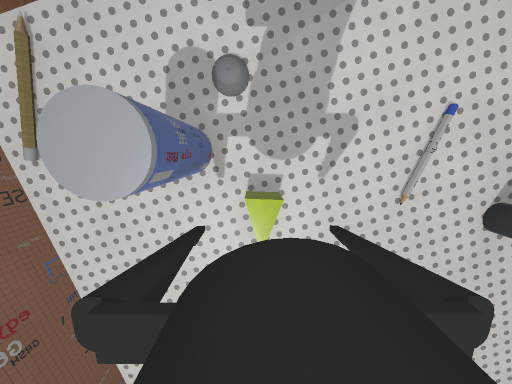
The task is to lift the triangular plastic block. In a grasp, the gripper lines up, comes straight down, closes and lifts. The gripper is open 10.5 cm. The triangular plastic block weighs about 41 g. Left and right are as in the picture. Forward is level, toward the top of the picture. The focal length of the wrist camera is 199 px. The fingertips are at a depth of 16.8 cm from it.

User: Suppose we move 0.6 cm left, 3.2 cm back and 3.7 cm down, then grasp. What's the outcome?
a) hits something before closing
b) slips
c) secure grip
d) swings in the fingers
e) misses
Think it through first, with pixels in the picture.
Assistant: Open fingertips: [209, 244] and [309, 243]
Their height above the table: 3.3 cm
Way in: clear.
The fingers overlap it by 0.7 cm from their tips.
Width at the pads: 0.6 cm
Once gripped, the pads press on it about 20° from head-on.
Weight: about 41 g
Center of mass: [262, 212], 3.0 cm horizontally from the middle of where it's gripped
The pads can hold that.
Answer: c
